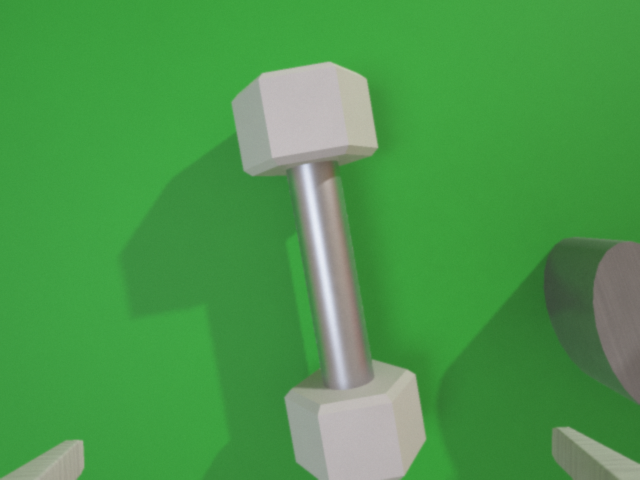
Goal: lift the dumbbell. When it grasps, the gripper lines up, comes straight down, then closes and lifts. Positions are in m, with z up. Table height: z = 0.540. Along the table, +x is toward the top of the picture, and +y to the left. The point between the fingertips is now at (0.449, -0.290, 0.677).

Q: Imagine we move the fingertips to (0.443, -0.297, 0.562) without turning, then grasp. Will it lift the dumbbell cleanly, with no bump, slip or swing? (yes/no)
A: no

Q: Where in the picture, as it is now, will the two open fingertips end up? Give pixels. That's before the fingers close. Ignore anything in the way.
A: (215, 345) and (444, 339)

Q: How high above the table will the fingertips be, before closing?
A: 0.022 m

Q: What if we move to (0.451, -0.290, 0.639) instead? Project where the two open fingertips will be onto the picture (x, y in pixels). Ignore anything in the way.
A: (143, 386) and (490, 377)

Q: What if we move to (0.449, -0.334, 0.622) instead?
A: (287, 373) and (597, 365)

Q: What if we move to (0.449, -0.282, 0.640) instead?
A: (115, 394) and (466, 385)
